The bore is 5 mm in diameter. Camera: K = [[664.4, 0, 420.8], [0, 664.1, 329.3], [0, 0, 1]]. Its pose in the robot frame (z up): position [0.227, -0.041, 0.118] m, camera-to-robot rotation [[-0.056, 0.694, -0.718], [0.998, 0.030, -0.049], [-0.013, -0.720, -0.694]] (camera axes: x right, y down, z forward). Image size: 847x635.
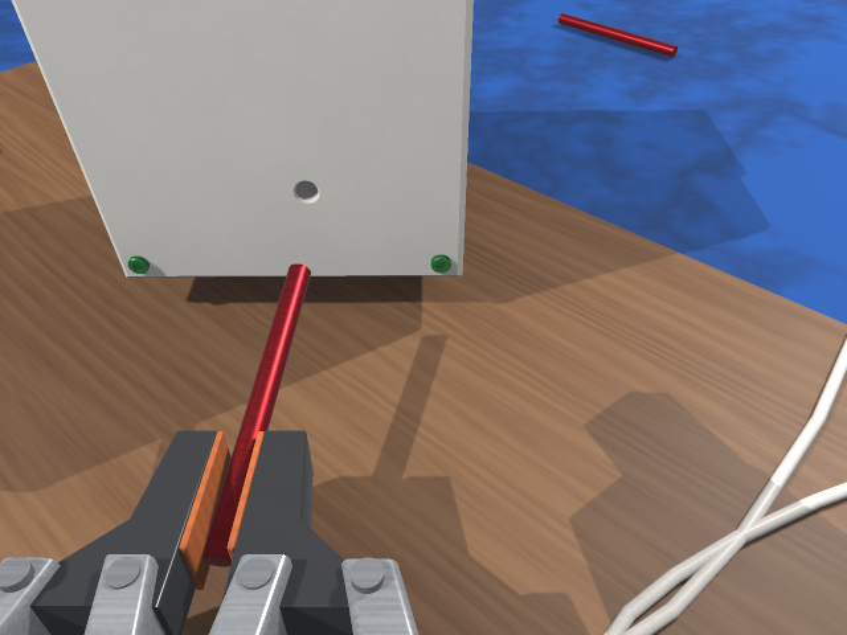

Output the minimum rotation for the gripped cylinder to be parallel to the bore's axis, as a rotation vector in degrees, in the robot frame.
[0, -9, 6]

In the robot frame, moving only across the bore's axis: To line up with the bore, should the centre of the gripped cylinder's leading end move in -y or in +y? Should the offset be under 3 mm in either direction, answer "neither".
neither

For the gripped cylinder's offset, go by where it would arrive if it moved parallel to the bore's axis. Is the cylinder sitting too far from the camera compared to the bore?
Yes

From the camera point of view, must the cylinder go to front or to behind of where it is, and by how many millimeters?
To front, 7 mm

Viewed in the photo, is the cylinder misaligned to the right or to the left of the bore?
Right

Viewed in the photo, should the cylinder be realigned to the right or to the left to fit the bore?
Left

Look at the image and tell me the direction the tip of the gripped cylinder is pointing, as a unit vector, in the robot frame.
[-0.98, 0.06, 0.16]

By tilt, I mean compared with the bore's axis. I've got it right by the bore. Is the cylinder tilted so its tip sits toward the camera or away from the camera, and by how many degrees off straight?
Tip toward the camera, 11°

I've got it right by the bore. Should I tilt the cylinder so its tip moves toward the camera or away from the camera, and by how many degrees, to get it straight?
Tip away from the camera, 11°

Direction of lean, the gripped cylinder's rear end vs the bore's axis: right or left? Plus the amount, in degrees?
left, 3 deg

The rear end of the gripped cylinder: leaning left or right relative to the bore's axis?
left

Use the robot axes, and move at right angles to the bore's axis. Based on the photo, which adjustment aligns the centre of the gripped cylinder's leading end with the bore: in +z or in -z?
+z
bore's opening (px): (306, 192)
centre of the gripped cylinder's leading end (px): (299, 271)
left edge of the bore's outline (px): (295, 189)
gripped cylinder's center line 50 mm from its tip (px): (234, 496)
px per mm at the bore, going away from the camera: 3.8
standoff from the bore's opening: 19 mm
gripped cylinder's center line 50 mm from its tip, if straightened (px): (254, 473)
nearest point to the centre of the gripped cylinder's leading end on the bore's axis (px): (294, 243)
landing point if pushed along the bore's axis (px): (311, 219)
